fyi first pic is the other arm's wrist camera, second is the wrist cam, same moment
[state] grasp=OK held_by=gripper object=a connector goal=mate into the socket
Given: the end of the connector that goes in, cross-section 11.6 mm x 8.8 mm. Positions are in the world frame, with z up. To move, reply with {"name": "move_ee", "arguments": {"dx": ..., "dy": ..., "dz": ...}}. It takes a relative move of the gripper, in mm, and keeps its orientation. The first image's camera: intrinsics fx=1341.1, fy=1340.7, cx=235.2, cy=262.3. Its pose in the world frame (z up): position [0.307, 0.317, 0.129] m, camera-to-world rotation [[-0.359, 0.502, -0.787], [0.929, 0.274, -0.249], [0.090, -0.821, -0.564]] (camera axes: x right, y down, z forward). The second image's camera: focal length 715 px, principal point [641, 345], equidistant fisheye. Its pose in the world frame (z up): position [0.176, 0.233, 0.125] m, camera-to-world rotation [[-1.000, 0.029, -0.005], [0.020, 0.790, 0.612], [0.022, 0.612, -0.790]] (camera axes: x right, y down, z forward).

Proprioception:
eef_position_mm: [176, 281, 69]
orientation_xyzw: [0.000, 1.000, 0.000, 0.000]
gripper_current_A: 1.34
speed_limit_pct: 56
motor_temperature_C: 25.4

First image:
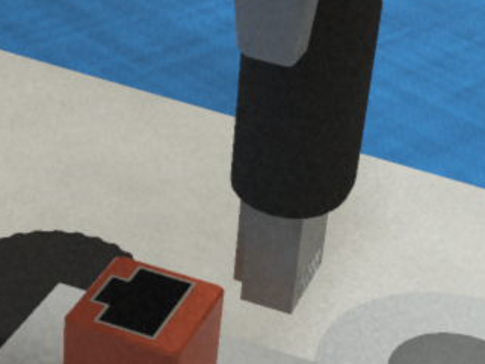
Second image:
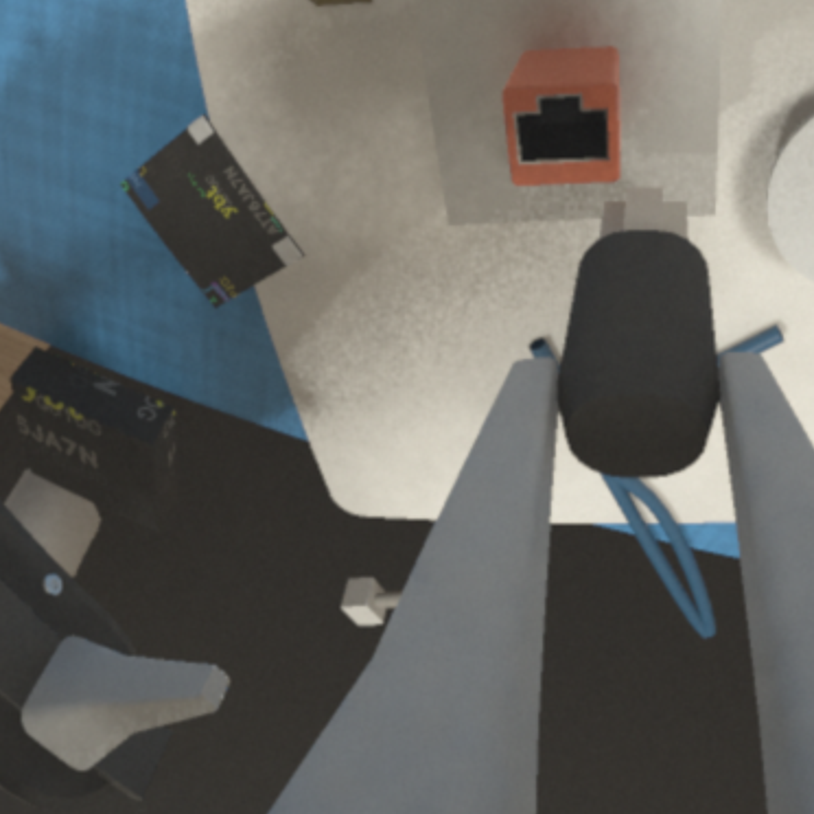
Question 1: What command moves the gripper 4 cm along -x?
{"name": "move_ee", "arguments": {"dx": -40, "dy": 0, "dz": 0}}

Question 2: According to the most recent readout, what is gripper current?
1.34 A
